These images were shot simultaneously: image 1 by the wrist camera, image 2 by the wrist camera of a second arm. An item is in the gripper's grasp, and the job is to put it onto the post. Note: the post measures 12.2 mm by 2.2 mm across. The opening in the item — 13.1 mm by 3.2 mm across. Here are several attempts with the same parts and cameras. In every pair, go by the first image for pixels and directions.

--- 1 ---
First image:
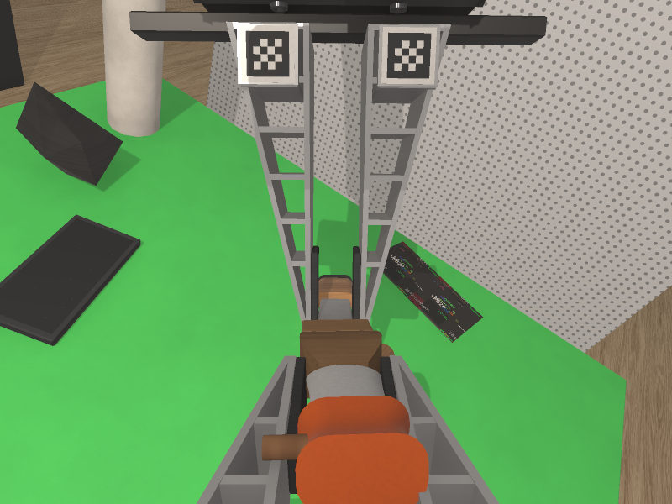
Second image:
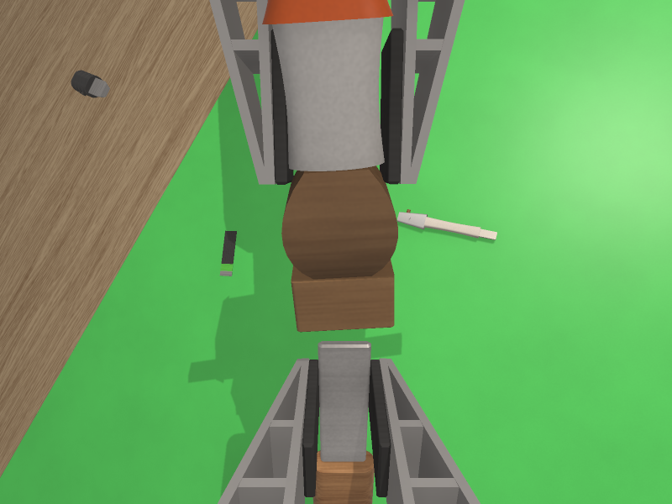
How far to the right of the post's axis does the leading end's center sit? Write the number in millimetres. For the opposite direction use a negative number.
0
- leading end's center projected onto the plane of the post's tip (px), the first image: (335,328)
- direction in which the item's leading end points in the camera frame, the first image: [-0.06, -0.11, 0.99]

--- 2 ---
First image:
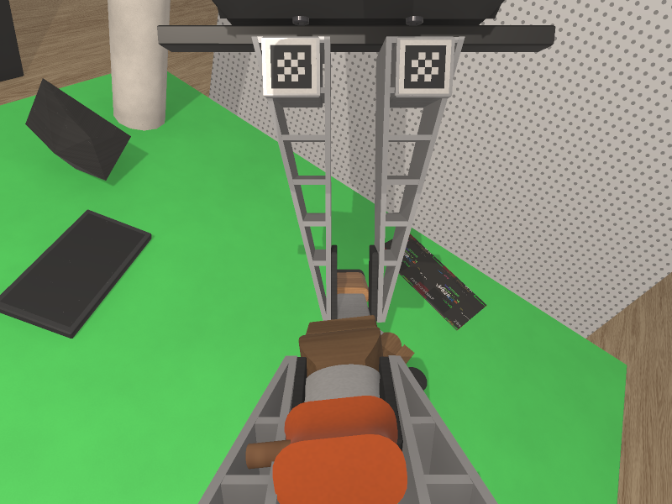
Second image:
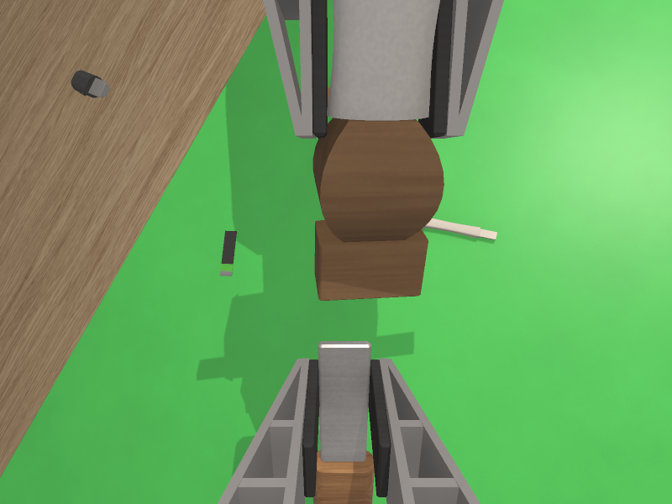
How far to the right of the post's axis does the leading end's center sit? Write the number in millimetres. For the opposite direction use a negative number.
-4
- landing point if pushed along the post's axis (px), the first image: (342,319)
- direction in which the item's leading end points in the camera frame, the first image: [0.03, -0.12, 0.99]
